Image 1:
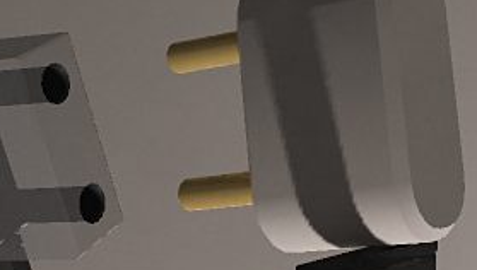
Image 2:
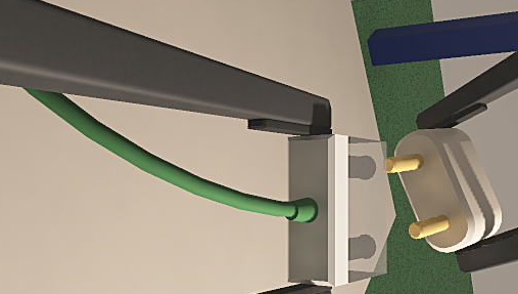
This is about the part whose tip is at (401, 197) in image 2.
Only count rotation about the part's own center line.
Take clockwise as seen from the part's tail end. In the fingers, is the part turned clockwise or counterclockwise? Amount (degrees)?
2° clockwise
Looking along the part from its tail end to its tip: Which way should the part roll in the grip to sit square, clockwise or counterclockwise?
counterclockwise
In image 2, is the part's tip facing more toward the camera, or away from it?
toward
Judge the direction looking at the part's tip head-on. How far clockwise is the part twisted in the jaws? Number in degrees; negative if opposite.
-2
